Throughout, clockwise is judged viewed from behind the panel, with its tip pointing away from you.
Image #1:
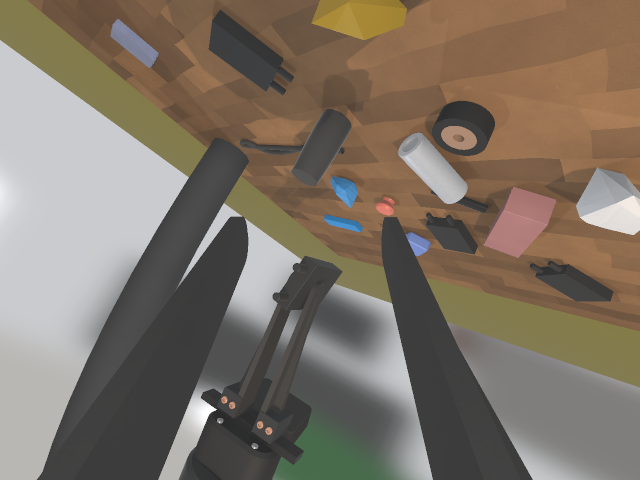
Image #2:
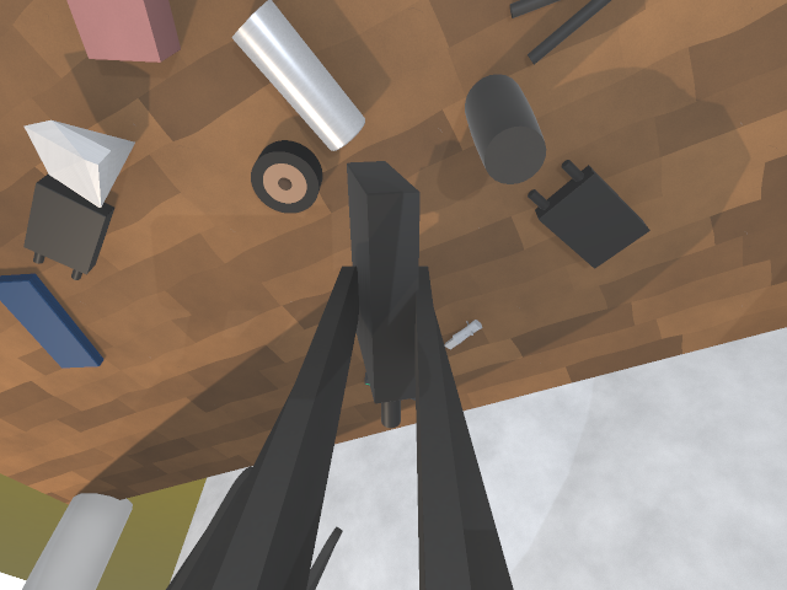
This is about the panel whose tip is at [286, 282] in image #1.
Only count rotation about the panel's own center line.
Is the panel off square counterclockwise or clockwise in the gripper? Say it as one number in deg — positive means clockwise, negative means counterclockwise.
-14

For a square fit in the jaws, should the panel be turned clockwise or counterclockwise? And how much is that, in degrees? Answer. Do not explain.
14° clockwise

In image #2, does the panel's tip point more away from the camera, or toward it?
Away
